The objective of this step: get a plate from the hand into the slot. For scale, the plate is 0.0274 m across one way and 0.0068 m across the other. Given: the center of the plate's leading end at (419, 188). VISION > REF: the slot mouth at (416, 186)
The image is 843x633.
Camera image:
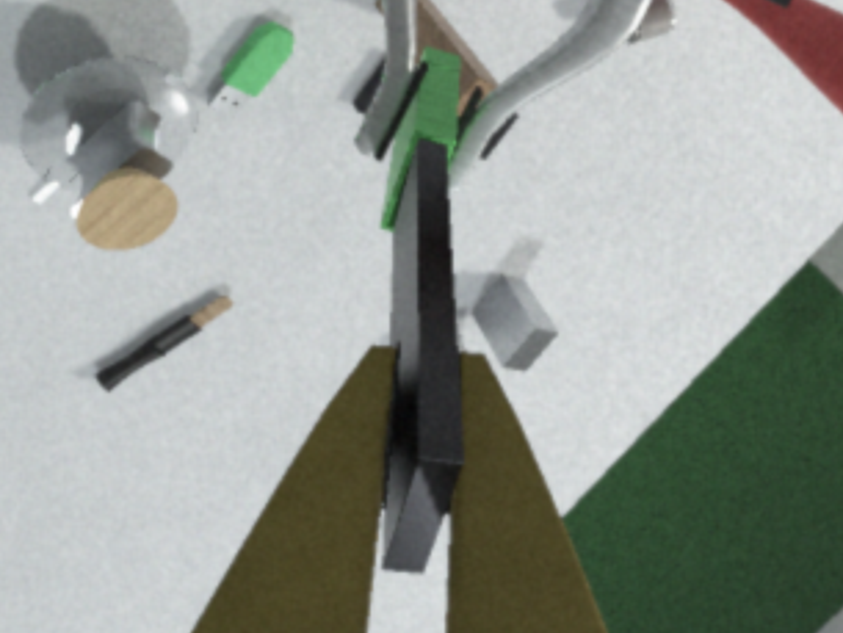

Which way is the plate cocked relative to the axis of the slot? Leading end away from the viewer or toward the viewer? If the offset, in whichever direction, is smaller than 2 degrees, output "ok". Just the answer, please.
ok
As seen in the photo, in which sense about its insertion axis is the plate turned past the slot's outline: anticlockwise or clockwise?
anticlockwise
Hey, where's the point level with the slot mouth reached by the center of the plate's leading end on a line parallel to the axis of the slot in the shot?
(420, 175)
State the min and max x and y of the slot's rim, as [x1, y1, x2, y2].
[386, 136, 448, 234]
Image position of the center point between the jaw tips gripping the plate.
(426, 373)
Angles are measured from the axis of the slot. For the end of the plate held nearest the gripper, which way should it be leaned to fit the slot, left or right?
left
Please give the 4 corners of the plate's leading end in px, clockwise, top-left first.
(417, 138), (446, 143), (420, 236), (393, 231)
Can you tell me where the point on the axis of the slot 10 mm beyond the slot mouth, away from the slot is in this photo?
(413, 213)
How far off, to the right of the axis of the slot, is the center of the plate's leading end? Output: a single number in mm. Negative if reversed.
+1
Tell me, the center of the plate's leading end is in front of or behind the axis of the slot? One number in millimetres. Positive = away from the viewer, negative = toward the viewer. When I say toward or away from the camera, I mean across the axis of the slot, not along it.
-3
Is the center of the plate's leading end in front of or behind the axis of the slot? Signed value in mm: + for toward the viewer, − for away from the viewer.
+3
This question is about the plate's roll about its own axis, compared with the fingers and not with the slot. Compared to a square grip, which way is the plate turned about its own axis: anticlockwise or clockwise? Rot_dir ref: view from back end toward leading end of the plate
clockwise
